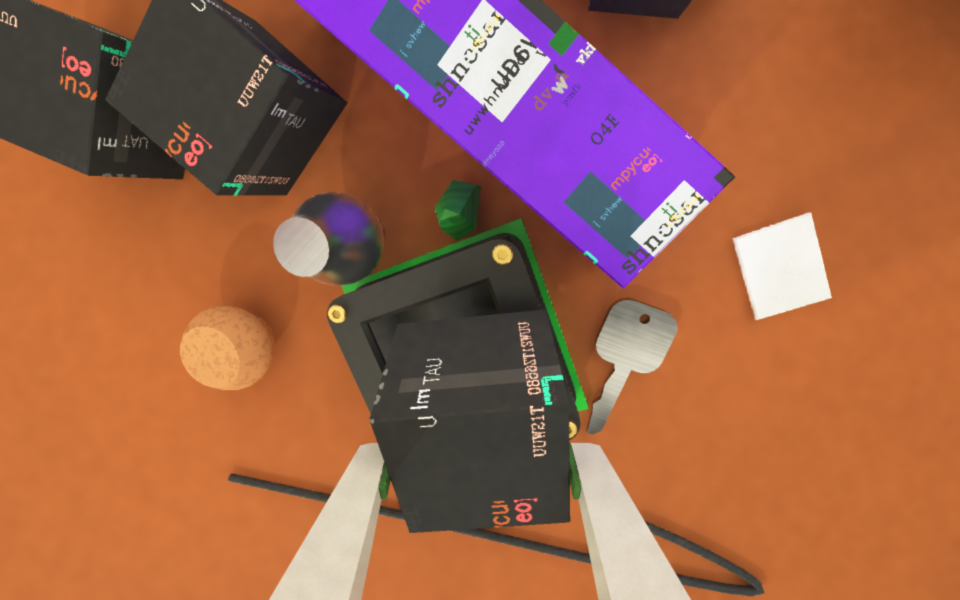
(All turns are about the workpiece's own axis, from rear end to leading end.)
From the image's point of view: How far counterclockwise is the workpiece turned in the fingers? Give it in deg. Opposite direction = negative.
7

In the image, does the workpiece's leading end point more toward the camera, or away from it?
away
